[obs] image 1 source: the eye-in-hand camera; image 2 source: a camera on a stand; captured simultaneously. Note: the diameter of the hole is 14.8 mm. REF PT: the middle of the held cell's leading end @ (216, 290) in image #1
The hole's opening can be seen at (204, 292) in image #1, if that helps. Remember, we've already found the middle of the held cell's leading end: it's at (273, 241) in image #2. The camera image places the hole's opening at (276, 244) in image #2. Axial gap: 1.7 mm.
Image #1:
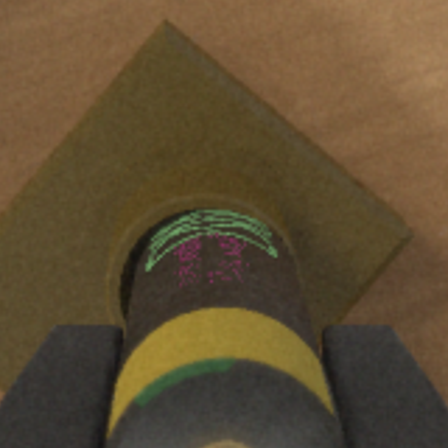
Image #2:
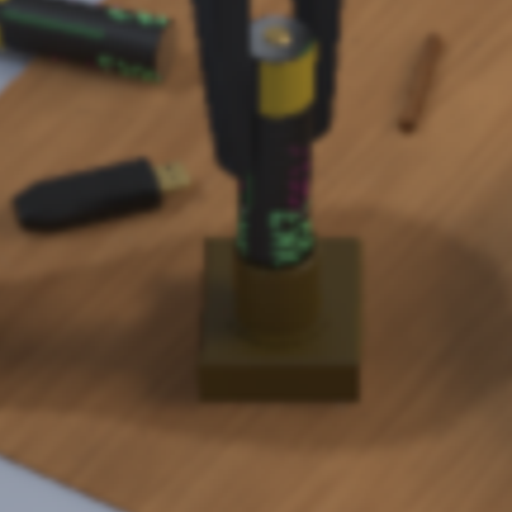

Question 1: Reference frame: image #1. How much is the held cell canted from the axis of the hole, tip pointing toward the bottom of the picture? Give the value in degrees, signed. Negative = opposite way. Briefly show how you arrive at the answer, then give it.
Tip at (216, 290)
30 mm back along its center line: (221, 386)
If it were straight, that would be at (228, 392)
The difference has a component of 5.9 px toward the top of the picture
At about 14.28 px/mm, that's 5.9 / 14.28 = 0.4 mm
Its tail end leans asin(0.4 / 30) = 1° that way, so its tip points toward the bottom of the picture
Final answer: 1
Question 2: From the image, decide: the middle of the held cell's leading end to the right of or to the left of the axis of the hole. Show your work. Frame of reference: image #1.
Tip at (216, 290), hole at (204, 292)
Gap along the axis ≈ 1.7 mm
Pushed straight in, it lands at (215, 286)
Its miss has a component of 11.8 px to the right
Scale that way ≈ 11.47 px/mm
Offset = 11.8 / 11.47 = 1.0 mm
Final answer: Right
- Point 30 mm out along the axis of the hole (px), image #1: (213, 392)
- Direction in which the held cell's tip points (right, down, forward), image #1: [-0.01, -0.07, 1.00]
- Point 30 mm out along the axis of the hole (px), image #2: (274, 125)
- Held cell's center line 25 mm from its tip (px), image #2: (274, 142)
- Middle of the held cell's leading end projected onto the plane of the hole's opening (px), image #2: (274, 247)
